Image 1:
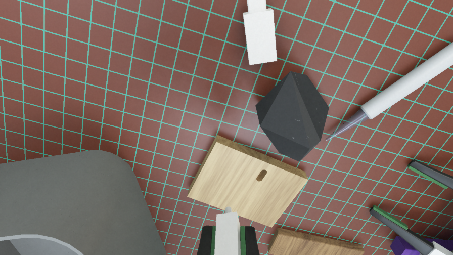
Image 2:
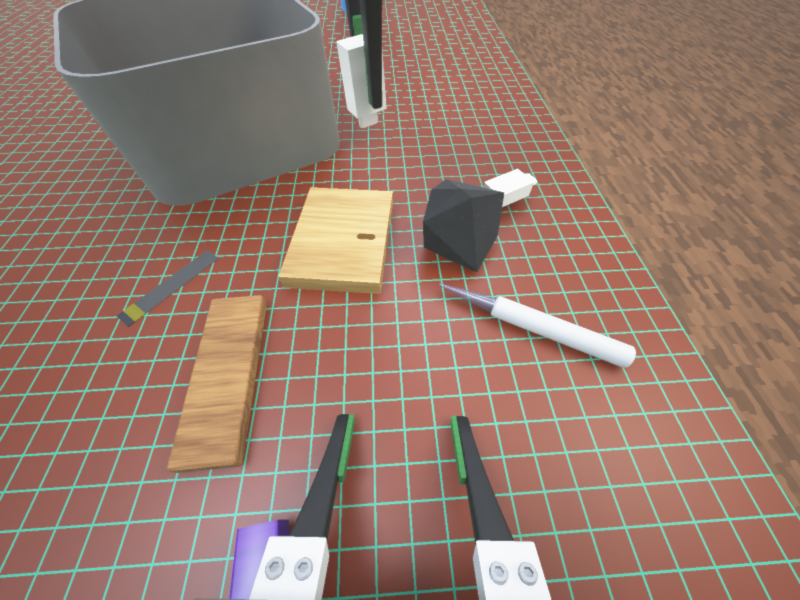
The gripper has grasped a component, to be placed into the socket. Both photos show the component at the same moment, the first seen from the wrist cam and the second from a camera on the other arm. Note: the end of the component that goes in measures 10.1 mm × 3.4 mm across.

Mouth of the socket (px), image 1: (261, 175)
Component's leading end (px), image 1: (229, 212)
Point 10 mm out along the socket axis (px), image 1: (263, 184)
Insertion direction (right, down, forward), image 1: [0.01, -0.47, 0.88]
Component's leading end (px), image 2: (368, 124)
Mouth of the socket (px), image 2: (366, 236)
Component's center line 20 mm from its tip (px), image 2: (363, 80)
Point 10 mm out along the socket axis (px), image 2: (364, 224)
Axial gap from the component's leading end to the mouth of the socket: 52.1 mm
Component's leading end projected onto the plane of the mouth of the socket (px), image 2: (375, 205)
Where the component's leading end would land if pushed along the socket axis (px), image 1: (229, 159)
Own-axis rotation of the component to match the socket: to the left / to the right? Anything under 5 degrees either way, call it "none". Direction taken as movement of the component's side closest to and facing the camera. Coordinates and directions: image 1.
Right
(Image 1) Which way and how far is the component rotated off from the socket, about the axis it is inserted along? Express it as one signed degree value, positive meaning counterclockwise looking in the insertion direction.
+36°
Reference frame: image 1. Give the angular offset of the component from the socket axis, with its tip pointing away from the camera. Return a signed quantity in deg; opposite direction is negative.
-2
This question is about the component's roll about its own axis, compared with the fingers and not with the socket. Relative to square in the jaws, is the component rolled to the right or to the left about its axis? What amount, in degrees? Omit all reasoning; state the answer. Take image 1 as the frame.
Left, 11 degrees
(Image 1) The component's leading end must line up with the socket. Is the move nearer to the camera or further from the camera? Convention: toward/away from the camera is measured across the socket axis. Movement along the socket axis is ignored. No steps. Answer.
Further
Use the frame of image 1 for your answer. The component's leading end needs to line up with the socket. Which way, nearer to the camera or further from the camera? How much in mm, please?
Further, 16.2 mm
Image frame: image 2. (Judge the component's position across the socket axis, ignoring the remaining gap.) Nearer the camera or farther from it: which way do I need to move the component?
Nearer the camera.
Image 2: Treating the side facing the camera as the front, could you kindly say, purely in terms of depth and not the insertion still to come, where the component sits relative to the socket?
Behind it
